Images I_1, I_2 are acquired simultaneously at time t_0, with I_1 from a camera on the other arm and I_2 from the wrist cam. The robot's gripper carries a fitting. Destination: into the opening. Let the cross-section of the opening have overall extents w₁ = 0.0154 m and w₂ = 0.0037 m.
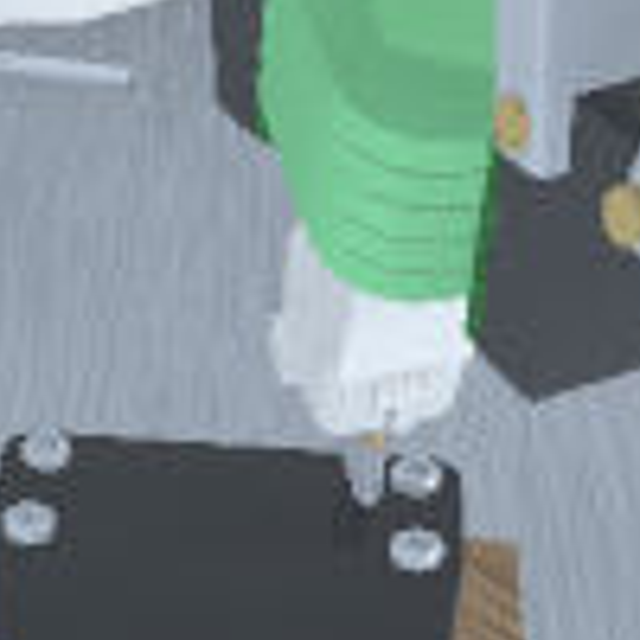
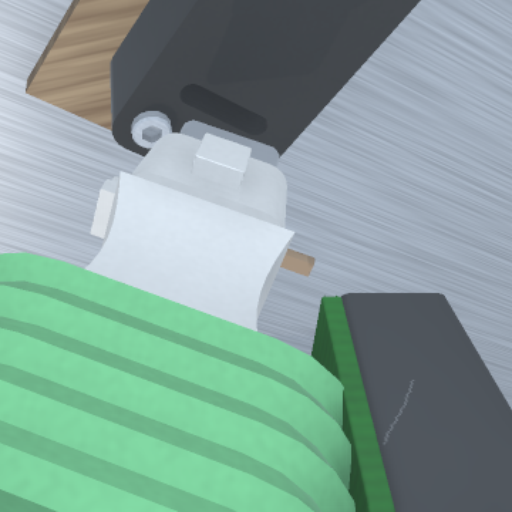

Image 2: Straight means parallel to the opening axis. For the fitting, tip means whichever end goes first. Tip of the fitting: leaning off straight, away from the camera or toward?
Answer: Away
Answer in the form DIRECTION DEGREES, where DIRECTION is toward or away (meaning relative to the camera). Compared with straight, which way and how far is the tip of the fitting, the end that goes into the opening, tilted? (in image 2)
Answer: away 15
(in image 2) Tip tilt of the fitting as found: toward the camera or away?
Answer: As found, the tip is tilted 15° away from the camera.
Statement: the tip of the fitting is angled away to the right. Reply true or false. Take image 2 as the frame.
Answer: true
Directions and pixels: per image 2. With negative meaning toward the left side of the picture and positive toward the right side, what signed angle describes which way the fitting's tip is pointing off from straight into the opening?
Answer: +15°
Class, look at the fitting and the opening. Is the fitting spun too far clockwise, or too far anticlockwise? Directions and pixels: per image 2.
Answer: anticlockwise
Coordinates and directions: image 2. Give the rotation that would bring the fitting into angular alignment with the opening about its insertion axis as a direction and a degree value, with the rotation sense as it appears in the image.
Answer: clockwise 19 deg
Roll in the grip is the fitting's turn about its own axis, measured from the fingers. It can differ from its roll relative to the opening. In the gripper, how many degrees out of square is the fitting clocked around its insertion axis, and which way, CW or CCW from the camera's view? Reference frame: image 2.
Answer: 14° CW
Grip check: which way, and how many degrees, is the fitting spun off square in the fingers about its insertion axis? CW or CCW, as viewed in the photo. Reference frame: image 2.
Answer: CW 14°
